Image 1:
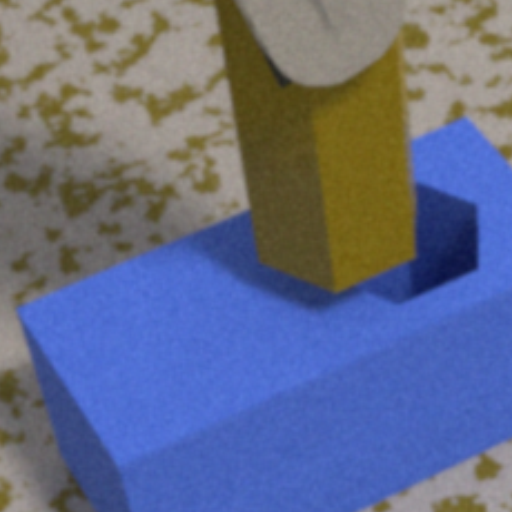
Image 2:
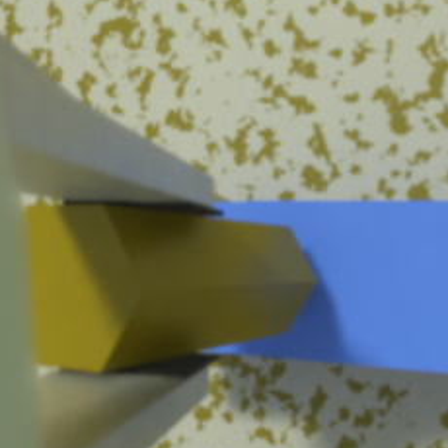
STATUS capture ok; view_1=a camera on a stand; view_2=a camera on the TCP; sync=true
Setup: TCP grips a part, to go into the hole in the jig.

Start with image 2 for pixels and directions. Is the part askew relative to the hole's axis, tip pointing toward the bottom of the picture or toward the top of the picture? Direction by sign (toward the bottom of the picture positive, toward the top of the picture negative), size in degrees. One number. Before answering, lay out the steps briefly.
Tip at (260, 278)
50 mm back along its center line: (138, 283)
If it were straight, that would be at (138, 283)
The difference has a component of 0.0 px toward the bottom of the picture
At about 6.08 px/mm, that's 0.0 / 6.08 = 0.0 mm
Its back end leans asin(0.0 / 50) = 0° that way
So: 0

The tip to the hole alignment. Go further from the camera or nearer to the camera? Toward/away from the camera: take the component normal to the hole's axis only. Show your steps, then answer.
Image 2: tip at (260, 278), hole at (234, 277)
Image 1: tip at (338, 227), hole at (400, 238)
Let g be the gap along the axis, d the offset away from image 2's camera, and s the offset downward in image 2
s ≈ 0.6 mm
In image 2 it looks -5.8 mm out along the axis: 0.43 g + 0.9 d = -5.8
In image 1 it looks 2.4 mm out along the axis: 0.71 g + 0.35 d + 0.61 s = 2.4
Solving: g = 7.9 mm, d = -10.2 mm
So: further
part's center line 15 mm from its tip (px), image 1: (328, 152)
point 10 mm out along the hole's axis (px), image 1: (395, 190)
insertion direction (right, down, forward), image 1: [0.01, 0.57, 0.82]
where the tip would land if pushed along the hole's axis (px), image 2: (274, 278)
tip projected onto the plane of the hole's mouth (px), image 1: (342, 265)
